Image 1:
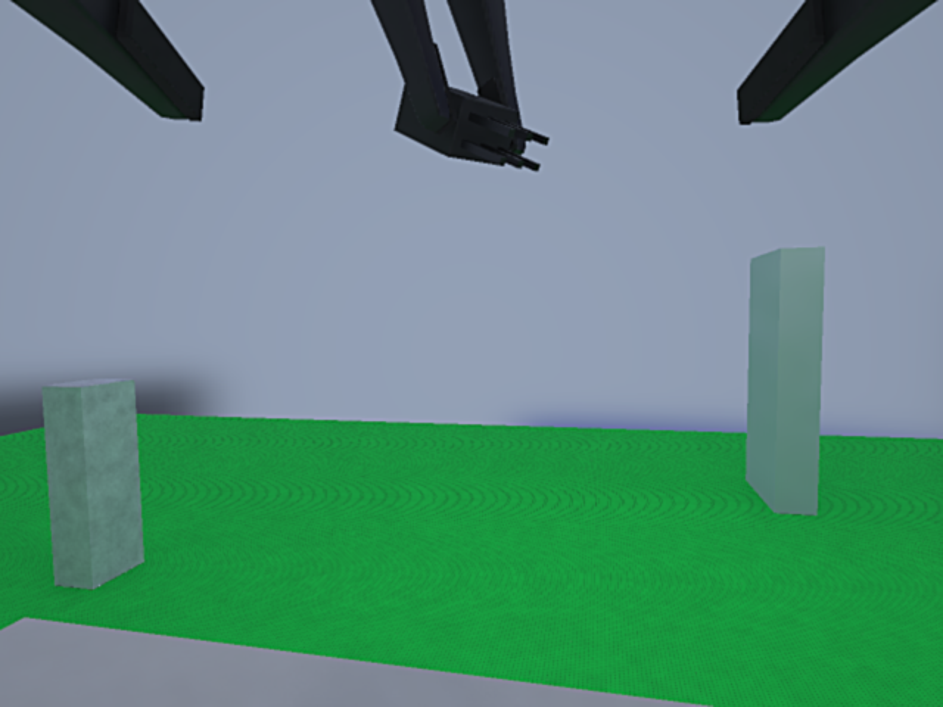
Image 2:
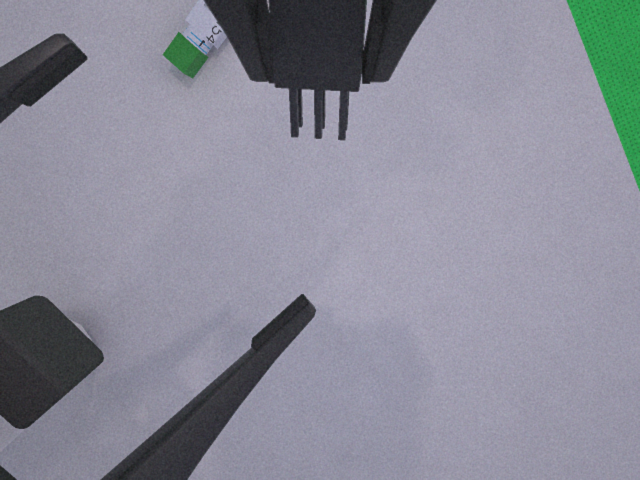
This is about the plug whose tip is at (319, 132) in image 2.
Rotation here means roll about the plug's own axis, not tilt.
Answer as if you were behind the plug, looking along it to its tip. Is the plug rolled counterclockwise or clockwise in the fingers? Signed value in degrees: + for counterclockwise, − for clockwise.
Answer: -7.4
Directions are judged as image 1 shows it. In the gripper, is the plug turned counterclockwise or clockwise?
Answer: Counterclockwise
